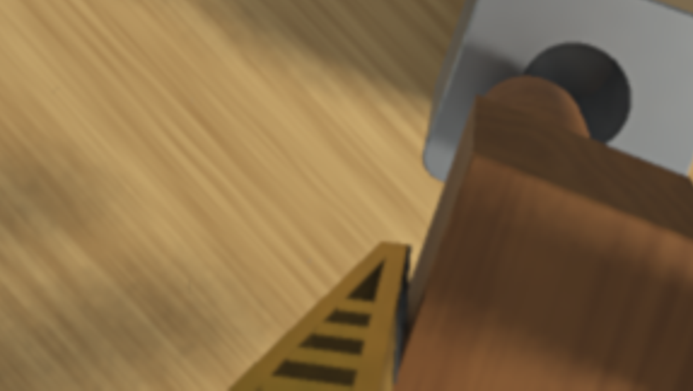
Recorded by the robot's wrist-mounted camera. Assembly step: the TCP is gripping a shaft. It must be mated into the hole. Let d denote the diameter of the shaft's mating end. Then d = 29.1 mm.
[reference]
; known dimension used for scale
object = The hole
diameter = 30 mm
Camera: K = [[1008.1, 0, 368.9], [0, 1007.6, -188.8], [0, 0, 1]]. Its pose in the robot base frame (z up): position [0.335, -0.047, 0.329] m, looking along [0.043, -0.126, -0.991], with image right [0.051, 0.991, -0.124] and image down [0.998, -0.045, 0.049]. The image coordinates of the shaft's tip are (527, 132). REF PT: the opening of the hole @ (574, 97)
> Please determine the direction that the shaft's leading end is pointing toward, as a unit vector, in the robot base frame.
[0.12, -0.01, -0.99]
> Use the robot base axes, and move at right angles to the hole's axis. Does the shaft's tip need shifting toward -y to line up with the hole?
no
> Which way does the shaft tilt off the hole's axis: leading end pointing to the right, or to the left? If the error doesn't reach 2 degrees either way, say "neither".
neither
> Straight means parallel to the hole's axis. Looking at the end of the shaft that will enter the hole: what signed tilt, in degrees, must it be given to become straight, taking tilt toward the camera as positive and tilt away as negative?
7°
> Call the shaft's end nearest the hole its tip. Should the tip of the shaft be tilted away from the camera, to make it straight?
No
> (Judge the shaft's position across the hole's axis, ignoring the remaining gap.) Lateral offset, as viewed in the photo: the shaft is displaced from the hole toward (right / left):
Left
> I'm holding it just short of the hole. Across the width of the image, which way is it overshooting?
To the left.
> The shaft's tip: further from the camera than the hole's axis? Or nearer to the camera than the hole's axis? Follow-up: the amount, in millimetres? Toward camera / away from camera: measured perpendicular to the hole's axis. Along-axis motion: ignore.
4.7 mm further
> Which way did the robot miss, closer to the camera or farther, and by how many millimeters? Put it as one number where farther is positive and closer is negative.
+4.7 mm
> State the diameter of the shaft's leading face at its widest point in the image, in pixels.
115
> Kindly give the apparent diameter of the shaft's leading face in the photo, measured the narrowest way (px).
110
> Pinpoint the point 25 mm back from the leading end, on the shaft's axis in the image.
(531, 158)
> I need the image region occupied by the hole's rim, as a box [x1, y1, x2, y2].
[518, 42, 631, 152]
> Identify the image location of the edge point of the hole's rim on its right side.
(631, 90)
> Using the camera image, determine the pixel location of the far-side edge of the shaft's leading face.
(536, 189)
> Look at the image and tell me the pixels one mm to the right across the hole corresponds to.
3.8
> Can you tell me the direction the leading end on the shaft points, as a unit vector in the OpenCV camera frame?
[0.12, 0.07, 0.99]
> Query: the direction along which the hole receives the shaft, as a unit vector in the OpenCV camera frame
[0.12, -0.05, 0.99]
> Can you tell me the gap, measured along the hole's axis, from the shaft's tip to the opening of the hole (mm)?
9.2
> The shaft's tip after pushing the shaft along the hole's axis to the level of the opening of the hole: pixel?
(526, 120)
